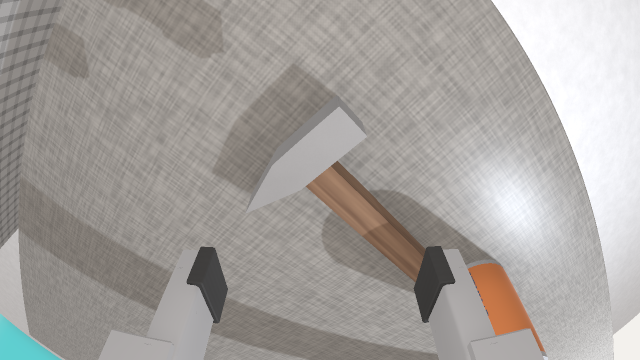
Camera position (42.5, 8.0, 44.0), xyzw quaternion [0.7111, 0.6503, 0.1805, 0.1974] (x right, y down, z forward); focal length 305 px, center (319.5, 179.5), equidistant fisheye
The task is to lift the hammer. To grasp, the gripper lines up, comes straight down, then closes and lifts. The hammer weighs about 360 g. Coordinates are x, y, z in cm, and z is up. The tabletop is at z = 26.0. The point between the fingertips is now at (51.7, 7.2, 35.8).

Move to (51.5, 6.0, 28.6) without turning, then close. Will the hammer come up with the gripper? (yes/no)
no

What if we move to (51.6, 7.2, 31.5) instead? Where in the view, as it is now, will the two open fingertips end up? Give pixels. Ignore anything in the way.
(241, 207) and (398, 206)

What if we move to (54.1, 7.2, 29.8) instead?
(257, 223) and (390, 222)

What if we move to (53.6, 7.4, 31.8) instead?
(252, 238) and (400, 237)

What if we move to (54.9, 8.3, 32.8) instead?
(271, 268) and (418, 265)

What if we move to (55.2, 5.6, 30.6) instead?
(234, 247) and (366, 247)

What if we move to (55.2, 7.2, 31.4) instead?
(256, 254) and (394, 253)

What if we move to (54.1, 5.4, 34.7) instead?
(208, 285) and (372, 288)
